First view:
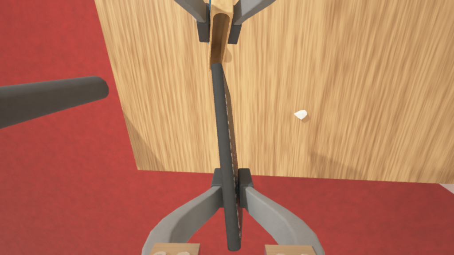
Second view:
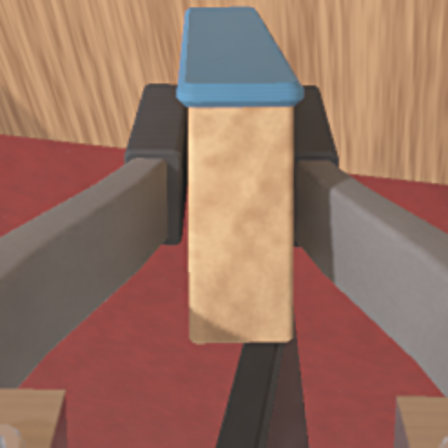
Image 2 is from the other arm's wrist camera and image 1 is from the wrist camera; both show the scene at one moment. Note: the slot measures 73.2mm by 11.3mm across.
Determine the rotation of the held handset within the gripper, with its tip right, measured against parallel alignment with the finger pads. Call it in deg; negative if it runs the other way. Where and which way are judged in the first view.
-6
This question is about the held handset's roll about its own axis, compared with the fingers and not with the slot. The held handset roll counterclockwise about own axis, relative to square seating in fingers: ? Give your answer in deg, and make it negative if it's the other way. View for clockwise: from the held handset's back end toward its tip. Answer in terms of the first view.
+5
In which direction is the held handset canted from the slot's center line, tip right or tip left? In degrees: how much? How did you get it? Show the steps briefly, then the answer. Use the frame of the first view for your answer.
Tip at (222, 83)
50 mm back along its center line: (228, 143)
If it were straight, that would be at (221, 143)
The difference has a component of 7.0 px right
At about 1.29 px/mm, that's 7.0 / 1.29 = 5.4 mm
Its back end leans asin(5.4 / 50) = 6° that way, so its tip points left
=> Left, 6°
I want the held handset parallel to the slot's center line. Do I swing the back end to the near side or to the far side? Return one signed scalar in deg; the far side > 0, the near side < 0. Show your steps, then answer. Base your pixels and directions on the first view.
If it were straight, the held handset would be seen about 64° from end-on
It's seen about 67° from end-on
Its back end leans 67 - 64 = 3° to the far side, so its tip points to the near side
=> -3
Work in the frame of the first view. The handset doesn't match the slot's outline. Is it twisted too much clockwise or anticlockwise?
anticlockwise
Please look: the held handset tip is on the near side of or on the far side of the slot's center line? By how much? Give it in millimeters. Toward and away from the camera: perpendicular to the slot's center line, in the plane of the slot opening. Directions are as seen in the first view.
Far side, 3.4 mm
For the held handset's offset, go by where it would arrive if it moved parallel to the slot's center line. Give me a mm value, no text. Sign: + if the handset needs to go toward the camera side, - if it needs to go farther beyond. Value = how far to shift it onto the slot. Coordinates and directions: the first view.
3.4
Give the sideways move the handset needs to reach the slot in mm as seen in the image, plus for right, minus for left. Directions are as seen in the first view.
-4.4 mm
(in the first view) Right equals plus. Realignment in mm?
-4.4 mm
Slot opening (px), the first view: (217, 49)
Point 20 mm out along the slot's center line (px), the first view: (217, 70)
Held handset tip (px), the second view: (253, 370)
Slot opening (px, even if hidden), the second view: (229, 225)
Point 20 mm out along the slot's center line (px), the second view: (229, 330)
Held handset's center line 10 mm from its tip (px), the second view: (259, 419)
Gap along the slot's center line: 29.6 mm
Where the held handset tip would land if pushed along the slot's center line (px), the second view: (253, 218)
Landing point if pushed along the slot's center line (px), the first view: (223, 51)
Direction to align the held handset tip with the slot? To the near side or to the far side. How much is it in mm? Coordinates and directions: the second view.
Near side, 3.3 mm
